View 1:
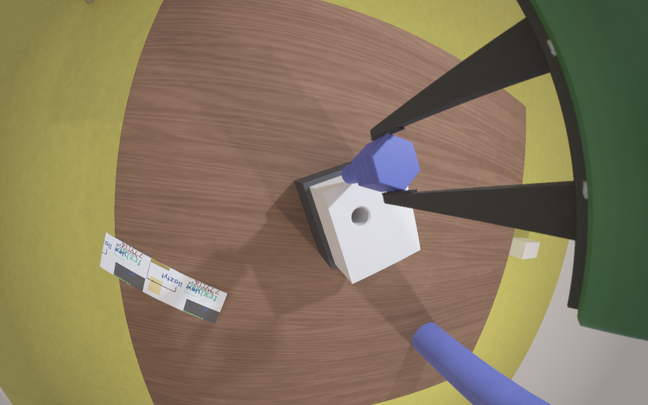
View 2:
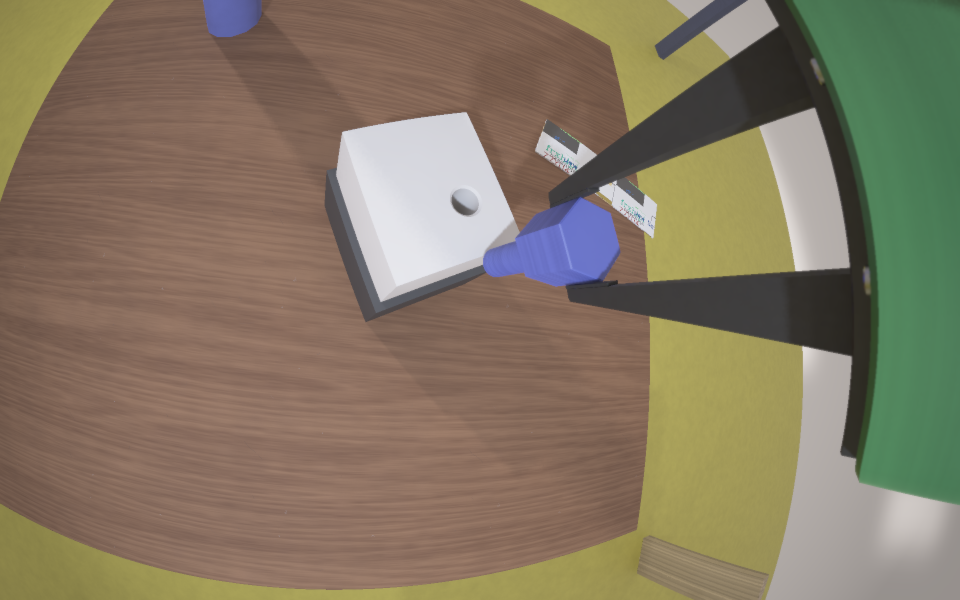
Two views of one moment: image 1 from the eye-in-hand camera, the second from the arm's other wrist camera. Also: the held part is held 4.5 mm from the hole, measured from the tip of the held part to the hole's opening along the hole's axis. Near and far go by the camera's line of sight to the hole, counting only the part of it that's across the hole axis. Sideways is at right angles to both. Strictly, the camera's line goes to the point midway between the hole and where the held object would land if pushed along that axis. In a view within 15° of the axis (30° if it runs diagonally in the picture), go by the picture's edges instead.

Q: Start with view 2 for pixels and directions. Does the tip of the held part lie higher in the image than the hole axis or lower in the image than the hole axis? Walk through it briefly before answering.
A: Leading end at [495, 262], hole at [466, 200]
Gap along the axis ≈ 4.5 mm
Pushed straight in, it lands at [492, 264]
Its miss has a component of 66.6 px down in the image
Scale that way ≈ 1.79 px/mm
Offset = 66.6 / 1.79 = 37.2 mm
Answer: Lower
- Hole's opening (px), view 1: [360, 217]
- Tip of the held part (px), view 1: [350, 174]
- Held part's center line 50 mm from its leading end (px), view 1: [377, 167]
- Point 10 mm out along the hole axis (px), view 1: [365, 219]
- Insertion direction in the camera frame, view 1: [-0.27, -0.13, 0.95]
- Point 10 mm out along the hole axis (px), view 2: [473, 193]
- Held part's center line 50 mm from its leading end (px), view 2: [552, 248]
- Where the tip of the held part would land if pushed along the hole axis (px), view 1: [348, 174]

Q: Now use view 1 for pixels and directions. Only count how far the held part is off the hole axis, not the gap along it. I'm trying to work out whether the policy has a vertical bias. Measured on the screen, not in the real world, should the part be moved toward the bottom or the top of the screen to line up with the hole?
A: Bottom
